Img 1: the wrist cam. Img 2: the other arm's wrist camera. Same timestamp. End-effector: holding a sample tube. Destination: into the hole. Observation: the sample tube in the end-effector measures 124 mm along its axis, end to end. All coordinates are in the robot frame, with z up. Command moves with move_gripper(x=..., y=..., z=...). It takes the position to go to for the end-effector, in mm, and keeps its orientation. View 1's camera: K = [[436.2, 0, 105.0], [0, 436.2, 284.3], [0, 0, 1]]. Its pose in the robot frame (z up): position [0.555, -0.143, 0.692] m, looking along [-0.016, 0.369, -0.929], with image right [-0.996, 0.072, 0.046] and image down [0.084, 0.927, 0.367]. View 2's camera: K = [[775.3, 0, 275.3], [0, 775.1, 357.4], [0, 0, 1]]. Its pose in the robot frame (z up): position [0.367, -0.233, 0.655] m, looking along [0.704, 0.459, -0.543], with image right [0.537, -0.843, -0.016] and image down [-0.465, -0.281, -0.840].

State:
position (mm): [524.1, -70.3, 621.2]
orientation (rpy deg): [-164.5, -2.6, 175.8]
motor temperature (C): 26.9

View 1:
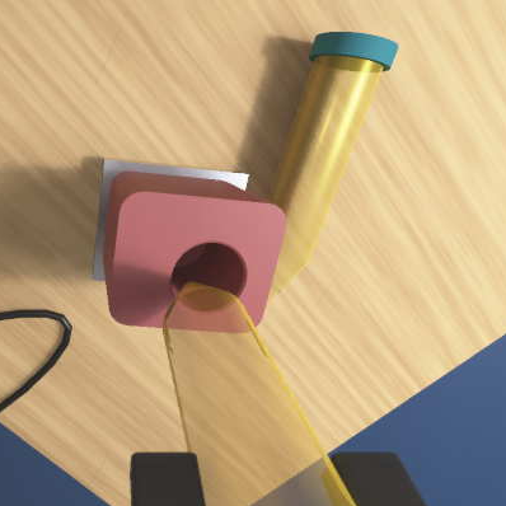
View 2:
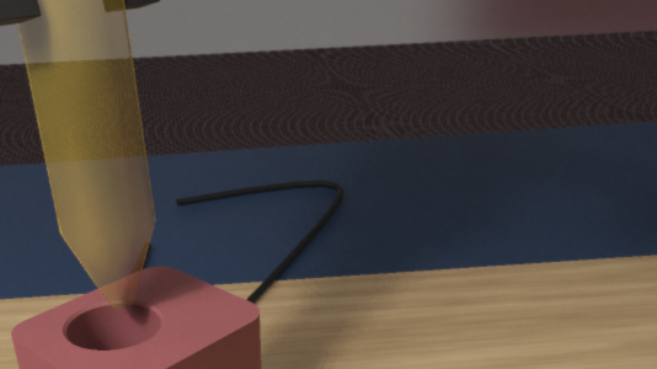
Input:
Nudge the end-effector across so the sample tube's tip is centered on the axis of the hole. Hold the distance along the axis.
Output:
move_gripper(x=516.8, y=-73.2, z=621.2)
